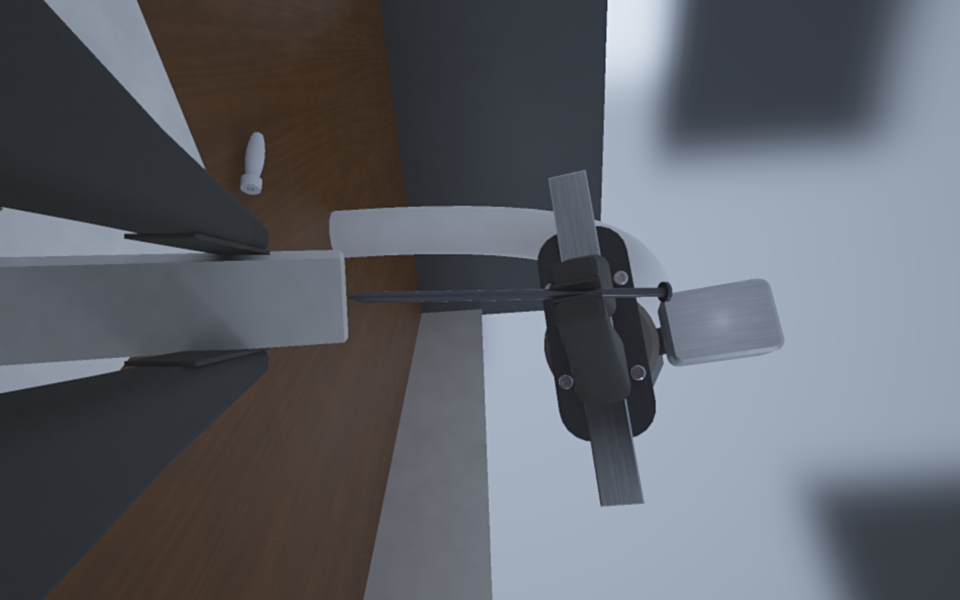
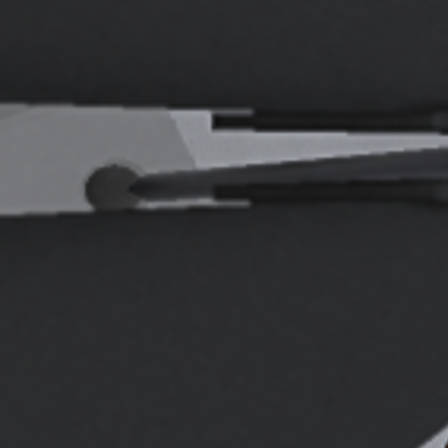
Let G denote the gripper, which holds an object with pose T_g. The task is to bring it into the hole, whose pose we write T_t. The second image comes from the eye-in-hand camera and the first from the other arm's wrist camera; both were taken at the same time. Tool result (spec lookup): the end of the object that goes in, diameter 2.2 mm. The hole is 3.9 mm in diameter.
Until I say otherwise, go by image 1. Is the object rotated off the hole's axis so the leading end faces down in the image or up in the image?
up

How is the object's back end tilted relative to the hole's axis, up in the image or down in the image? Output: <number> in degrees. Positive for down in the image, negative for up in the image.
2

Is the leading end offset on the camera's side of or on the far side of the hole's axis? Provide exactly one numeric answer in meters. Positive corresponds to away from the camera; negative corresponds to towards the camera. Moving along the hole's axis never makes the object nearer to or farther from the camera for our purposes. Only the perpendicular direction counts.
-0.0007

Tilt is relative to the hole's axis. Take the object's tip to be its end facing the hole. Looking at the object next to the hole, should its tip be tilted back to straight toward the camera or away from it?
Its tip should be tilted back toward the camera.
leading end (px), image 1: (346, 297)
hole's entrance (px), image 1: (346, 298)
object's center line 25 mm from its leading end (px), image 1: (467, 295)
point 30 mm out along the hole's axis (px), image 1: (486, 292)
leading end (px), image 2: (129, 189)
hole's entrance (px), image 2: (117, 190)
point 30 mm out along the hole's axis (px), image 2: (334, 188)
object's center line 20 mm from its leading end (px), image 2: (278, 177)
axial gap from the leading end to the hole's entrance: 0.0002 m
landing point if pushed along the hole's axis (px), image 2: (128, 189)
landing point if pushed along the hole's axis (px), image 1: (346, 297)

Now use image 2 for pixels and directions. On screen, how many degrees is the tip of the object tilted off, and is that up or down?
2°, down

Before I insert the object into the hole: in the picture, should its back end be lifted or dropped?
Dropped
